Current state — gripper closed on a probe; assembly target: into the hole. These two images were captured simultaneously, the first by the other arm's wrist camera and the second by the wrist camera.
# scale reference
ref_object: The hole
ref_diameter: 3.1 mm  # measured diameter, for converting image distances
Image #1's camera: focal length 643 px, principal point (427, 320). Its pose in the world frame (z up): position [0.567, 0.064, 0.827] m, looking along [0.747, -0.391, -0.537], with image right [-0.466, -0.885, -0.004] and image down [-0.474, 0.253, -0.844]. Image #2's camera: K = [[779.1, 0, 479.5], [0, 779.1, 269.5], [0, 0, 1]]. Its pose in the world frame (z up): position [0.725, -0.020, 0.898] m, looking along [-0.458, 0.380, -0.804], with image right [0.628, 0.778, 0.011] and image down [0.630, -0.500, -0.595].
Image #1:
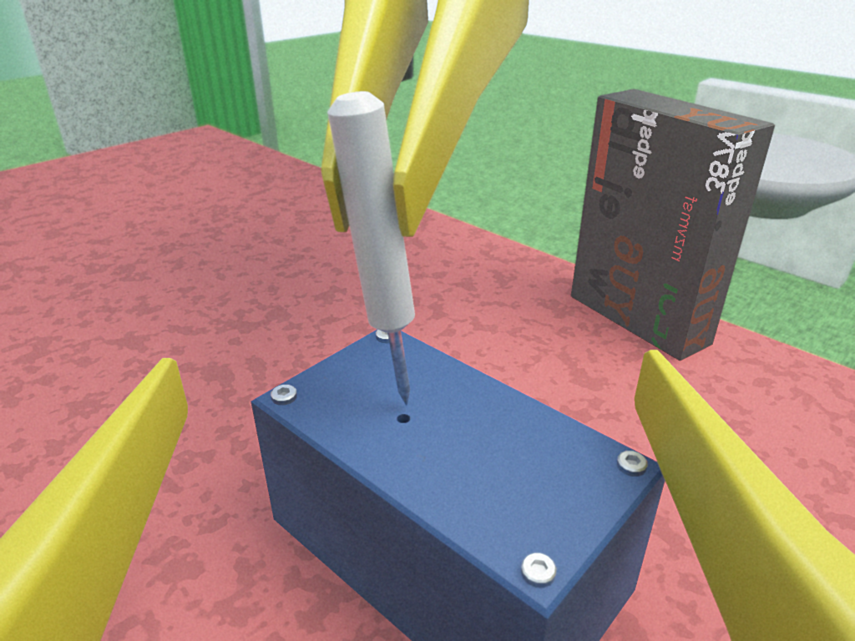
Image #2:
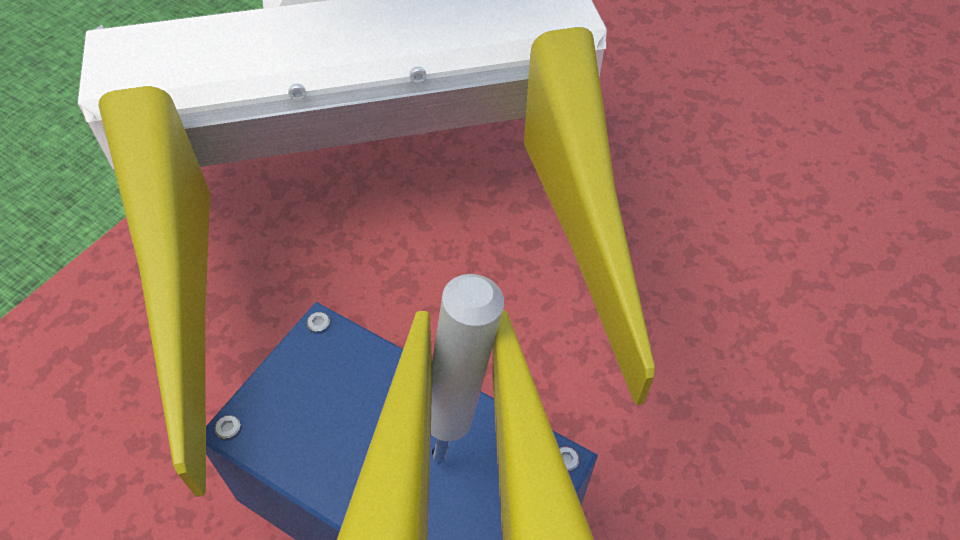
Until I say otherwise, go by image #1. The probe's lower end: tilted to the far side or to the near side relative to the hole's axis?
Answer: near side
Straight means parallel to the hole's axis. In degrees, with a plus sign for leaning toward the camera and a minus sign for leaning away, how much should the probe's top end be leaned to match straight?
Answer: +2°
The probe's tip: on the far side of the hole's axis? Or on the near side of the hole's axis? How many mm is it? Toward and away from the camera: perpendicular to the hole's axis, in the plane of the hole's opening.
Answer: far side, 3 mm
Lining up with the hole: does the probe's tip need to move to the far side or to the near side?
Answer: near side
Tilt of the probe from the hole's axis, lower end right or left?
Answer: right
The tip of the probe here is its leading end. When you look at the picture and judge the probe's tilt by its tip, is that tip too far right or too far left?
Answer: The tip is too far right.
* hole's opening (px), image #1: (403, 418)
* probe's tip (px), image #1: (406, 404)
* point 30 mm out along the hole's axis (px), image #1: (399, 301)
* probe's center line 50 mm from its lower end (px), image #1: (369, 191)
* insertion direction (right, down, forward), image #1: [0.00, 0.84, 0.54]
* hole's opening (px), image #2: (438, 452)
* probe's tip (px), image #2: (438, 464)
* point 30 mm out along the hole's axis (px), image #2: (433, 389)
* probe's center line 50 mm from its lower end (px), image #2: (462, 348)
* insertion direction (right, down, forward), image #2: [-0.01, 0.59, 0.80]
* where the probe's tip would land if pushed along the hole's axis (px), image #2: (438, 466)
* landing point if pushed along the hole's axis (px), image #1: (406, 408)
